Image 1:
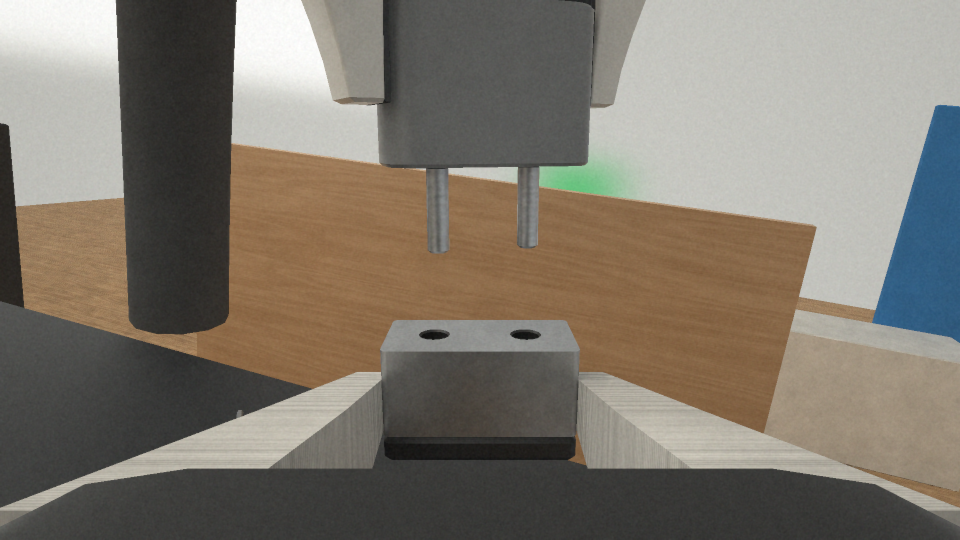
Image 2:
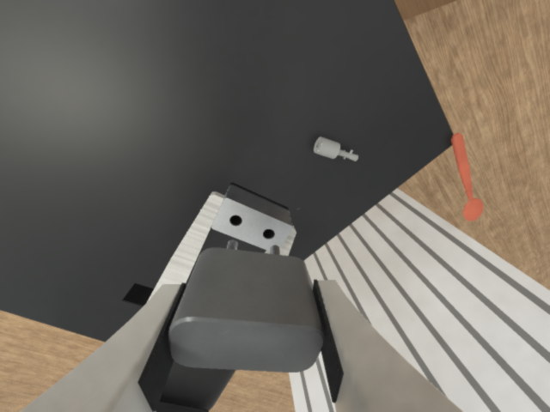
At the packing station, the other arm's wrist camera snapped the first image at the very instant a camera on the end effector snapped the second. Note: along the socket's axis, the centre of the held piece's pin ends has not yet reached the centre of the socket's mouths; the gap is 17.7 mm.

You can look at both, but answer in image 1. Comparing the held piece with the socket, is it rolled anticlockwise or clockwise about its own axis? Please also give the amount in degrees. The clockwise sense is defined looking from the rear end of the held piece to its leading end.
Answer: Anticlockwise, 17°

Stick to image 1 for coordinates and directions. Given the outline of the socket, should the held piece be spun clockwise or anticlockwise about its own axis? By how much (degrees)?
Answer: Clockwise, 17°

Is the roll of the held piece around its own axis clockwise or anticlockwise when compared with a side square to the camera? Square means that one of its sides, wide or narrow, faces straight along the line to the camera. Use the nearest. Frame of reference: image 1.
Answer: Anticlockwise

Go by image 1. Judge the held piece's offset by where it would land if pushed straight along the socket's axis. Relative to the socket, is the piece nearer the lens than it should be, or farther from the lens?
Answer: Farther

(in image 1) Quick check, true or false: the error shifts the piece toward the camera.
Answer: False

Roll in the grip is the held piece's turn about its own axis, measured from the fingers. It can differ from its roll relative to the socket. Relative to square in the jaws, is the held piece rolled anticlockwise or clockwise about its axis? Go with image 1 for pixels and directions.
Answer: Clockwise

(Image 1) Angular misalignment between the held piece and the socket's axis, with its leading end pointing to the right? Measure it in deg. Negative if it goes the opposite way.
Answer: 0

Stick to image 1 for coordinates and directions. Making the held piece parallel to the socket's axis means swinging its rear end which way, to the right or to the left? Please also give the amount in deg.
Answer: 0°
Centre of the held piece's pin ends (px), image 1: (483, 249)
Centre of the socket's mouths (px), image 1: (480, 334)
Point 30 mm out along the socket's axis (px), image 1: (480, 189)
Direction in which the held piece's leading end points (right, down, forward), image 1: [0.00, 0.98, 0.22]
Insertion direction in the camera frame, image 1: [0.00, 0.97, 0.22]
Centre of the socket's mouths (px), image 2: (252, 227)
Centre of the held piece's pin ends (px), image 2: (254, 245)
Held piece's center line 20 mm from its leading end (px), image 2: (252, 277)
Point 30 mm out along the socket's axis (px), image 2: (249, 266)
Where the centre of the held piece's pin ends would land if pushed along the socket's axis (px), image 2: (255, 225)
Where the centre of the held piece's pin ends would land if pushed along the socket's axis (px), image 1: (483, 331)
